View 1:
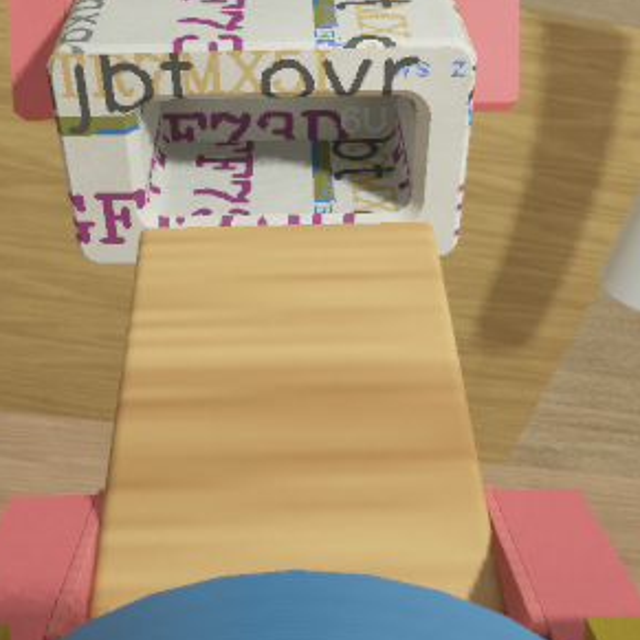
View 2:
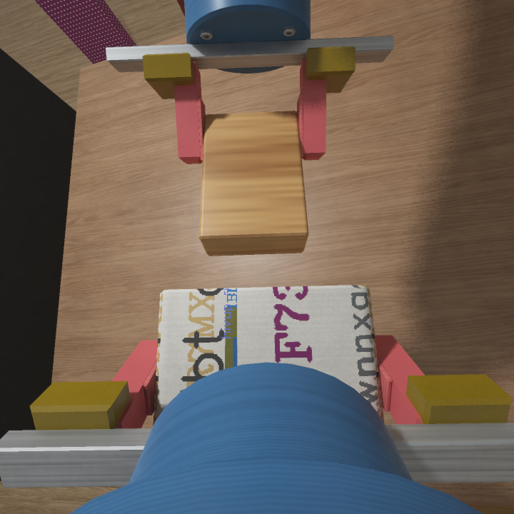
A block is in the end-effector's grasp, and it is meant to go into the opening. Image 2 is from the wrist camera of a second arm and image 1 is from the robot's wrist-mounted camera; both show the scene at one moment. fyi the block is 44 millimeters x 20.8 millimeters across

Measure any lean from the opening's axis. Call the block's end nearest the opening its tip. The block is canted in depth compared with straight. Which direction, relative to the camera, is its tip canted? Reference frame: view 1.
Toward the camera

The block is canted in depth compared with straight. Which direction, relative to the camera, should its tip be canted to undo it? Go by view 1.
Away from the camera

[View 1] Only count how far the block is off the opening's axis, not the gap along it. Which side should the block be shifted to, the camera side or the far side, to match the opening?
The camera side, 6.0 mm.

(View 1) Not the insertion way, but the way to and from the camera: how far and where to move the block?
6.0 mm closer to the camera

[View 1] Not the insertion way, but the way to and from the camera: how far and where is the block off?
6.0 mm too far from the camera

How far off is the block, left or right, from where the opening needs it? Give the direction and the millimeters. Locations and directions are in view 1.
1.3 mm right
